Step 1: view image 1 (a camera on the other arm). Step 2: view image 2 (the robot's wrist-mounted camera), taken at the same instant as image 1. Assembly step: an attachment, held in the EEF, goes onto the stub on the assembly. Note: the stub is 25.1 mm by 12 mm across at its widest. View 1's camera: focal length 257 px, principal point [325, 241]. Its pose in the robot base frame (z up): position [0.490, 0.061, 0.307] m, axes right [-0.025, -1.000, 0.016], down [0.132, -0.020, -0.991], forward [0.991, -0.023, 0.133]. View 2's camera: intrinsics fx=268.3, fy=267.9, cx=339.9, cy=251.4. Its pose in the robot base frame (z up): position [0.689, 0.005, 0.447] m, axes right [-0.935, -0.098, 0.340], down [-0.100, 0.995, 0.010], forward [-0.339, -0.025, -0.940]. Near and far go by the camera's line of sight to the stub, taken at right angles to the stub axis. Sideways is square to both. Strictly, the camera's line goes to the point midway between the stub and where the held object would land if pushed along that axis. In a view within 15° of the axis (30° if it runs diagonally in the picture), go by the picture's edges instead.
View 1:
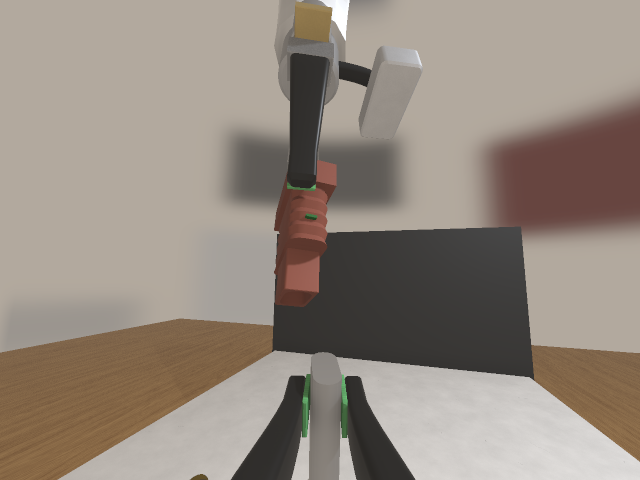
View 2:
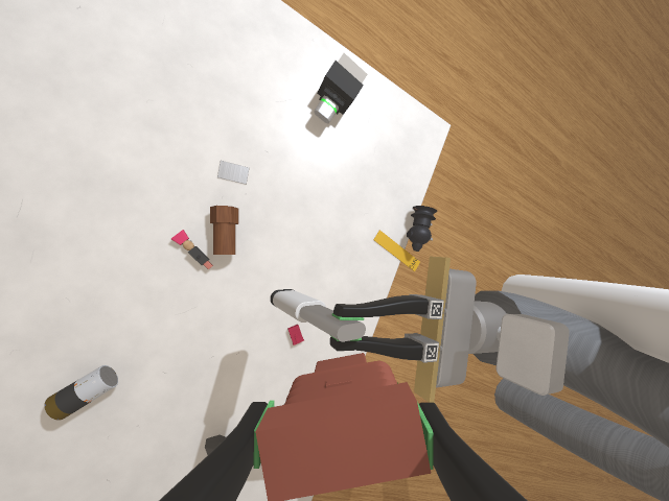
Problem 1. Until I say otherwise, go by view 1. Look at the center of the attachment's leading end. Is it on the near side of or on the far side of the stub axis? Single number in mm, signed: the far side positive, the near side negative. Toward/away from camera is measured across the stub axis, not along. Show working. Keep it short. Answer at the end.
View 1: leading end at [295, 299], stub at [325, 366]
View 2: leading end at [342, 370], stub at [352, 331]
Let g be the gap along the axis, d the offset away from view 1's camera, and s the offset to the right in view 1
s ≈ -14.9 mm
In view 1 it looks 30.7 mm out along the axis: 0.86 g + 0.51 d + 0.03 s = 30.7
In view 2 it looks 4.7 mm out along the axis: 0.62 g - 0.7 d - 0.35 s = 4.7
Solving: g = 23.5 mm, d = 21.5 mm
=> +21.5

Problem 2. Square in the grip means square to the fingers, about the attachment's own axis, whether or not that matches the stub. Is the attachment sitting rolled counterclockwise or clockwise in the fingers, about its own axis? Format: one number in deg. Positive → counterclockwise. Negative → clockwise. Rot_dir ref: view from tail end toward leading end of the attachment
+11

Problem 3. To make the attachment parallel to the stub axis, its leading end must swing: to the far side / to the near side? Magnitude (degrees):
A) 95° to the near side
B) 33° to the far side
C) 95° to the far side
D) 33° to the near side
B

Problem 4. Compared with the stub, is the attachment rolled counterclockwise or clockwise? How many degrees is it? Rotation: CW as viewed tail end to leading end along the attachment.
11° counterclockwise

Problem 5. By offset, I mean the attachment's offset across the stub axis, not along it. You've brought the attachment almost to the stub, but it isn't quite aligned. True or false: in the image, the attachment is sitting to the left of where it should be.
True

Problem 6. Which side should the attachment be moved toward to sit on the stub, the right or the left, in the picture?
right
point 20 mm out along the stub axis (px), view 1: [326, 322]
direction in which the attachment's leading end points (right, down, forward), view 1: [-0.01, 0.88, -0.47]
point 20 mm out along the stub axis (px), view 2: [368, 340]
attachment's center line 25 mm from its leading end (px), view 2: [342, 390]
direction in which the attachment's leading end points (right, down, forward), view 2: [0.01, 0.03, 1.00]
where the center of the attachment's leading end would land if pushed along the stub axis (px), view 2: [324, 356]
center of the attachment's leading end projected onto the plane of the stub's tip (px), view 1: [294, 343]

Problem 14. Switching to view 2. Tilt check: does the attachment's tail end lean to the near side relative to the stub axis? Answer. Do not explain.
yes

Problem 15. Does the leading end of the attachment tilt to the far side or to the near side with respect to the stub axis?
far side
